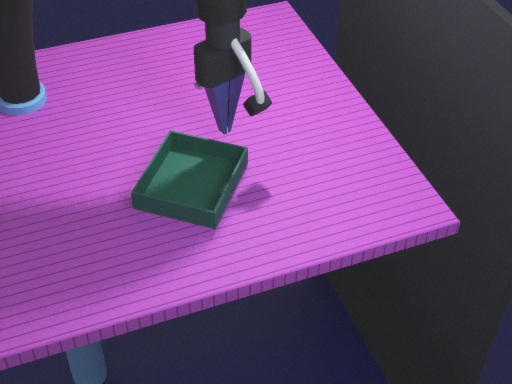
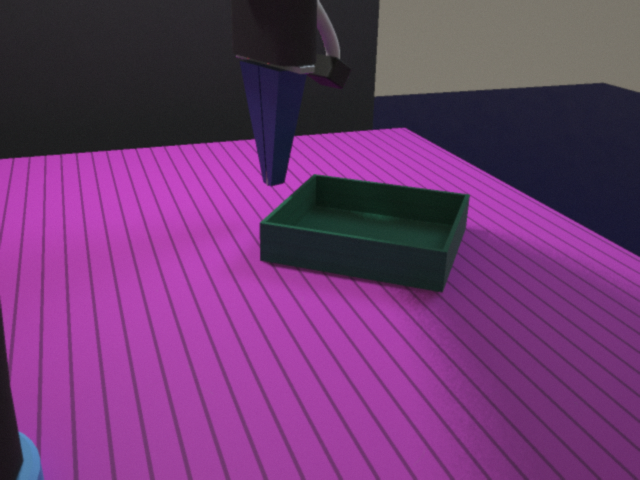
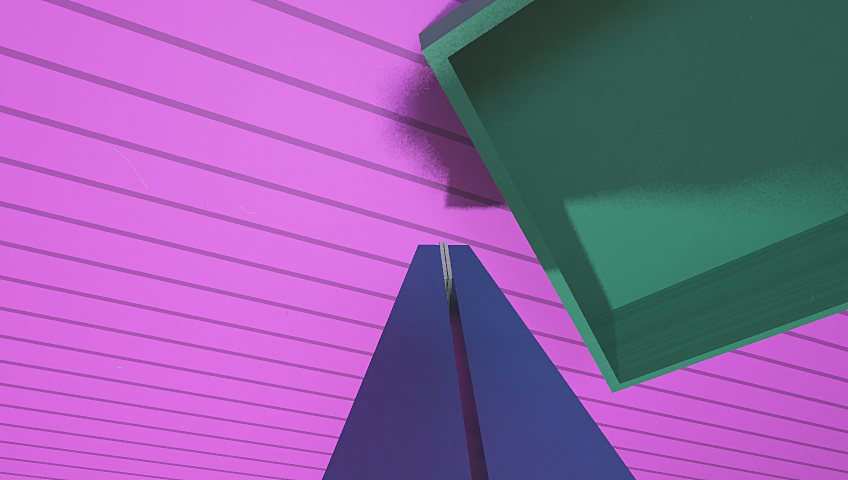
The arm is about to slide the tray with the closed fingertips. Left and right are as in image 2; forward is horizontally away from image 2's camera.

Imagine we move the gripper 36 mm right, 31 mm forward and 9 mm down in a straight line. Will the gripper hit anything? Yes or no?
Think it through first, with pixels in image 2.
Path of the gripper's tip: (273, 184) to (310, 183)
Height above the table: 38 mm to 29 mm
After 28 mm, a finger hits the tray at (306, 180).
Answer: Yes
